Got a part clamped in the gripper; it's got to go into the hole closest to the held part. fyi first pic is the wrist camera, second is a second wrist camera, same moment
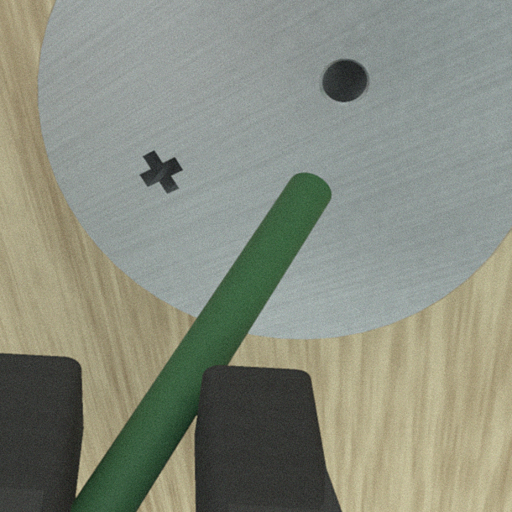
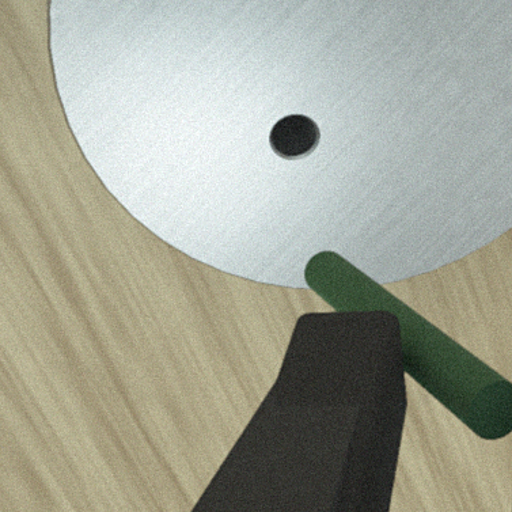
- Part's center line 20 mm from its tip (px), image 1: [218, 331]
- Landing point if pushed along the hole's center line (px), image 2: [277, 151]
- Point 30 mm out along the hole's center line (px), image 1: [287, 193]
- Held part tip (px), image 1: [309, 190]
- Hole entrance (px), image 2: [294, 137]
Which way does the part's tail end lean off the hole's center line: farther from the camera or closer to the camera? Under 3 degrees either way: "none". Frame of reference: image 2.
Closer
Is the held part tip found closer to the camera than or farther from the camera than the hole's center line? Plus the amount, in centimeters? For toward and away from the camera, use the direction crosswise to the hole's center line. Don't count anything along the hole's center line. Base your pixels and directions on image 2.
0.09 cm farther
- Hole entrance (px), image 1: [343, 82]
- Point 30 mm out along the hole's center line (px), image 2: [344, 251]
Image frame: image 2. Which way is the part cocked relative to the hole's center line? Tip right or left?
Left
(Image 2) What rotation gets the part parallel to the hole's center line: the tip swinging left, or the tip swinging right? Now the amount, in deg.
11.2 degrees right
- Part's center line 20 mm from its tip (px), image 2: [393, 327]
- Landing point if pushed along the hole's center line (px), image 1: [364, 74]
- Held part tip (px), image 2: [325, 271]
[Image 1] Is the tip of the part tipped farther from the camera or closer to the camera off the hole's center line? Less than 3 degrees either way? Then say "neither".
Closer
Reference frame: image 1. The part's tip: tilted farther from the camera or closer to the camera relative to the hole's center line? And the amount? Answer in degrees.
15.1 degrees closer
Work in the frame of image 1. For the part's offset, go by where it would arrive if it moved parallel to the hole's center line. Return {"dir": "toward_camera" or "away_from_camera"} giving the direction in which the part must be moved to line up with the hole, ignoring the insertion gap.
{"dir": "away_from_camera"}
